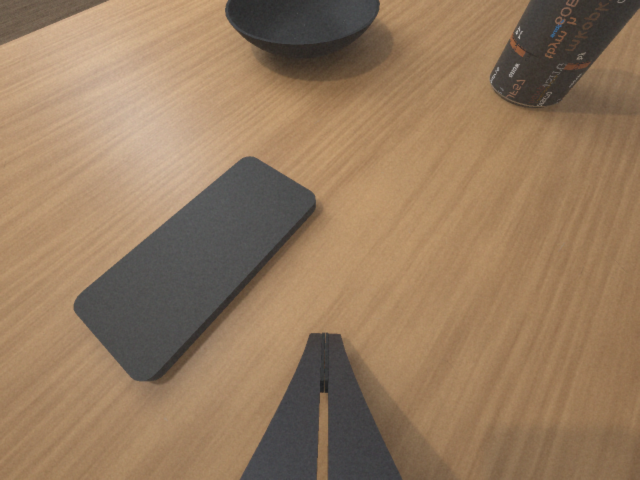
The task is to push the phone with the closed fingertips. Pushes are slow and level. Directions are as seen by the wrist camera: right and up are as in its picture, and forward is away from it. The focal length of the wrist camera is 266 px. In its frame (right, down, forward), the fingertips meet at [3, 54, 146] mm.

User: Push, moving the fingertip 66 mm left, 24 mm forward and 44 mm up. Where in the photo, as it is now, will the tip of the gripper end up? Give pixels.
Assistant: [220, 255]

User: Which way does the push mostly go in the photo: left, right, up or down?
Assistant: left

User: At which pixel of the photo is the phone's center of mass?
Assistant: [209, 248]

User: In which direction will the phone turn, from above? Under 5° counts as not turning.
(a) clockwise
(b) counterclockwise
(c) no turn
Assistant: c

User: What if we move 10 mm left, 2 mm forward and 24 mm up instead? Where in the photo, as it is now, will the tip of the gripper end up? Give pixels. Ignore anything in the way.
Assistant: [306, 294]

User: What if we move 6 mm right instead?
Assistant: [336, 337]

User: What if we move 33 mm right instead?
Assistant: [384, 337]
